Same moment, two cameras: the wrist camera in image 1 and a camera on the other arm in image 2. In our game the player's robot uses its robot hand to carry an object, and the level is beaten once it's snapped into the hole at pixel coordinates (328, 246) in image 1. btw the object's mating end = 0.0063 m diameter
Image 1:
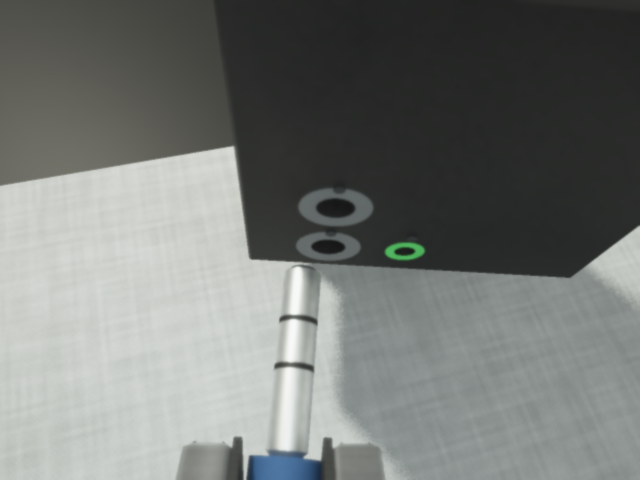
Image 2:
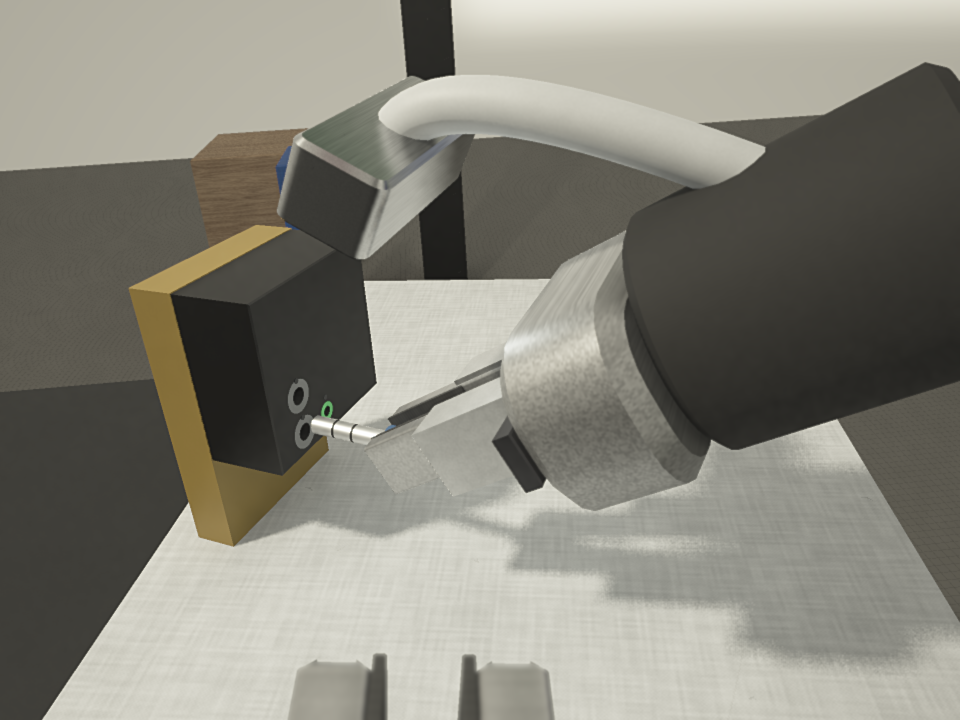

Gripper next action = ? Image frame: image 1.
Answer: Swing the object's tail end 2 degrees to the right, pivoting on its tip. Move the object 4.4 mm to the right and 8.1 mm further from the camera. Then push it straight in.
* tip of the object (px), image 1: (303, 269)
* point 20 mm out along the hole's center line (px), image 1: (325, 349)
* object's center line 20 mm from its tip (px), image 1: (292, 388)
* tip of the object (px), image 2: (314, 423)
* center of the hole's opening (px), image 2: (304, 431)
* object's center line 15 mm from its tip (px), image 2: (350, 432)
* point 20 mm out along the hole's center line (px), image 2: (352, 441)
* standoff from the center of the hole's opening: 8.5 mm
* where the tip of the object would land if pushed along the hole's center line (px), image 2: (293, 419)
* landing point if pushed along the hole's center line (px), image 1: (305, 226)
